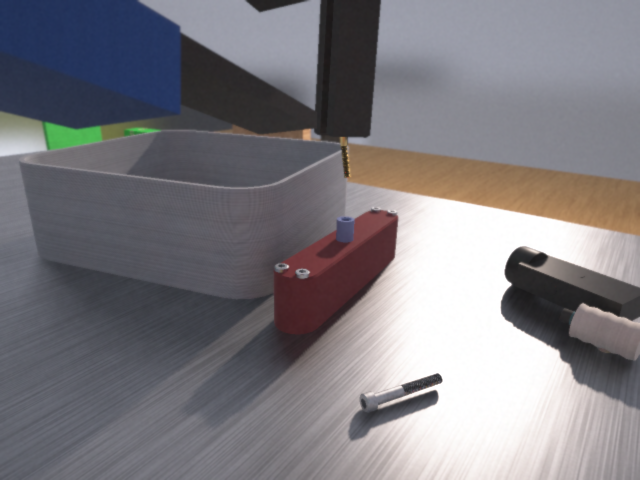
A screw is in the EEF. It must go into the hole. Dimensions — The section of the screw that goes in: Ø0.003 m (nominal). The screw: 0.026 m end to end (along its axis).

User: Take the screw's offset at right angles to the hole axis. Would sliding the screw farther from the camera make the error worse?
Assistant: No
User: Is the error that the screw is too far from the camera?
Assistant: No
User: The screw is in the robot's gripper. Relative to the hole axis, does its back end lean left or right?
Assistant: Left
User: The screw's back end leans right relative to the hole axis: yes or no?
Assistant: No
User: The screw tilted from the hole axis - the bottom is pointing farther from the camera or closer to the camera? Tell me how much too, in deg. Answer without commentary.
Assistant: Closer, 3 deg
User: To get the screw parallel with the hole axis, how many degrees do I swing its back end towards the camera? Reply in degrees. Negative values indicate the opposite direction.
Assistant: +3
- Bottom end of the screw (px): [347, 177]
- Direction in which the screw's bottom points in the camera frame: [0.12, 0.95, 0.29]
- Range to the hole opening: 22.6 cm
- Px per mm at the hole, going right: 2.1
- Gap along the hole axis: 24.2 mm
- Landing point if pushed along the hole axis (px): [344, 230]
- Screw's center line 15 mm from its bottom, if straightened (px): [348, 142]
